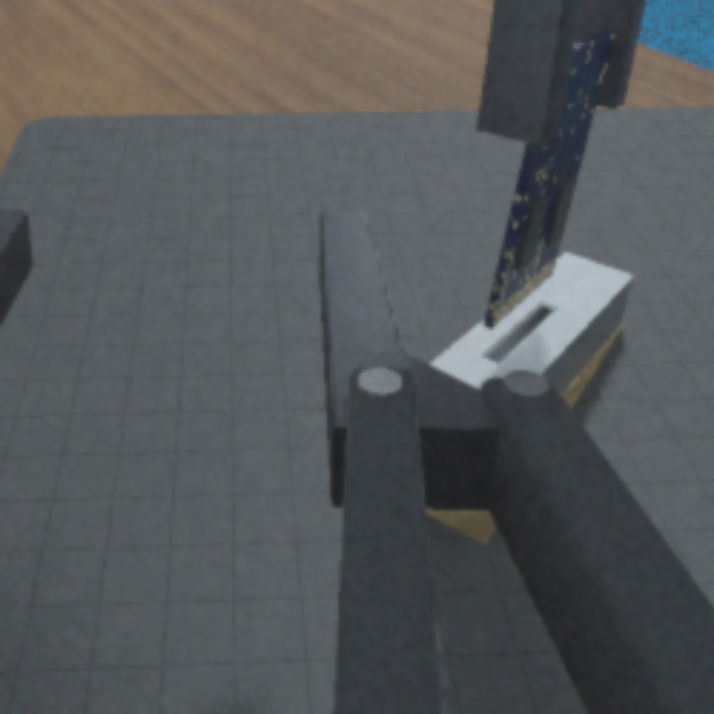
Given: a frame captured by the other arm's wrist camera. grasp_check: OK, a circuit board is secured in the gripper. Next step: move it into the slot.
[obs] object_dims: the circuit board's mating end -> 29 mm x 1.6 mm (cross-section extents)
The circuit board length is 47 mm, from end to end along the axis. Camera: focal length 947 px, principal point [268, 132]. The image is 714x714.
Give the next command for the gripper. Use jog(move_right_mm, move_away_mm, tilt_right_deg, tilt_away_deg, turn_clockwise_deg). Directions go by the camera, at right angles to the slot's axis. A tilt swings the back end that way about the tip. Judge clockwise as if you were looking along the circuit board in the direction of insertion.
jog(1.5, 7.8, -1, 2, 0)
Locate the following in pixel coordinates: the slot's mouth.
[521, 330]
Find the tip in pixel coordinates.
[520, 299]
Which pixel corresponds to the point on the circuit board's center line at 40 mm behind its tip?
[573, 82]
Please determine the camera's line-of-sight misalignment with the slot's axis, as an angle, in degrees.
65°
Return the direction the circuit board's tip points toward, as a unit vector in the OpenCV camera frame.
[-0.13, 0.94, 0.32]
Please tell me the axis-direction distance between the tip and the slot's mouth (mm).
9.3 mm
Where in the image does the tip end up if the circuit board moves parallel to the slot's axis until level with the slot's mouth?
[509, 346]
